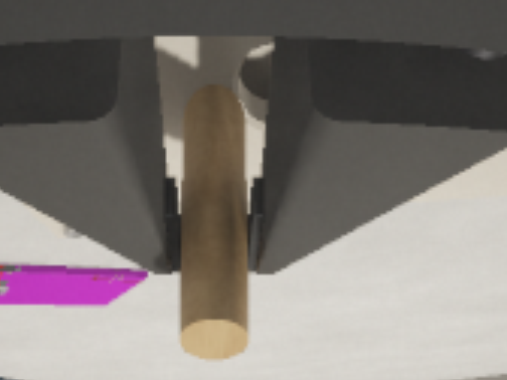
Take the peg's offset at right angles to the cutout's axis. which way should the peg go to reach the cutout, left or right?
right
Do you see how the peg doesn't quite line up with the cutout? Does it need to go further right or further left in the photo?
It needs to go further right.
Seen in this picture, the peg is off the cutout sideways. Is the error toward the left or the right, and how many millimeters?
Toward the left, 9.8 mm
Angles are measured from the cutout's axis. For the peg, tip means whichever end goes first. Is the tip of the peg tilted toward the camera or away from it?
away
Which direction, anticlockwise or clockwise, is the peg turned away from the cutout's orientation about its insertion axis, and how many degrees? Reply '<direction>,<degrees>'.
clockwise,6
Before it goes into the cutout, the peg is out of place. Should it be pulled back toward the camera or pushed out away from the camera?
Pulled back
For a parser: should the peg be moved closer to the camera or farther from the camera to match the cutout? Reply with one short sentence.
It should be moved closer to the camera.
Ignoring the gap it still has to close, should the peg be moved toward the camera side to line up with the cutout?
Yes
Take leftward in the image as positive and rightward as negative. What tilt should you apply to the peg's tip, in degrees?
4°
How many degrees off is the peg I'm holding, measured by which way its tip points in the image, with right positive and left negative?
4°
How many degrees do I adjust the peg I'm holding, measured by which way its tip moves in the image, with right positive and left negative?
-4°
